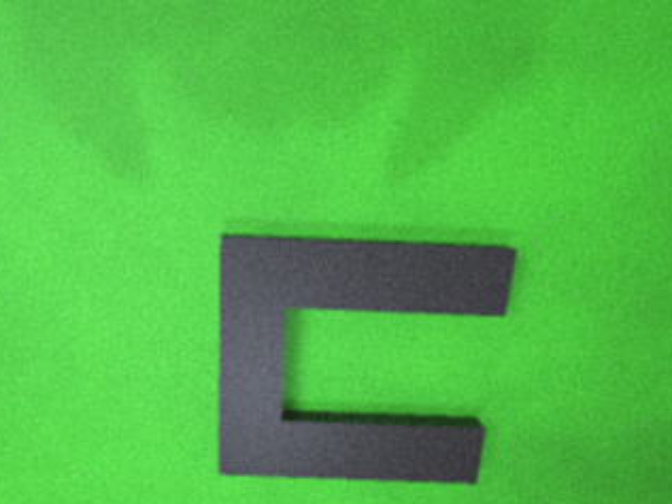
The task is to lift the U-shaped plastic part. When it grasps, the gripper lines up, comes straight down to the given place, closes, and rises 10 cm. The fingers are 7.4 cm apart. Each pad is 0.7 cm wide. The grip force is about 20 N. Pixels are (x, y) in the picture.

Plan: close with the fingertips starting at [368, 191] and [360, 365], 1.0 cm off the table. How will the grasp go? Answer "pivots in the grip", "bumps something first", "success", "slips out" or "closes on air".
success
